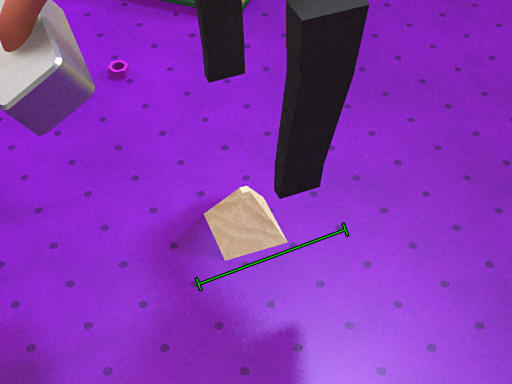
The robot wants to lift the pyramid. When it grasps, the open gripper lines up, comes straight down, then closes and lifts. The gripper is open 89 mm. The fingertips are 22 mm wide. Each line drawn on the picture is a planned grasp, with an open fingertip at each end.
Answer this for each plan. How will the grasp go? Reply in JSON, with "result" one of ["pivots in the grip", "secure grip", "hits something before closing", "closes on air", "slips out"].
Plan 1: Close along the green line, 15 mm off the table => {"result": "closes on air"}
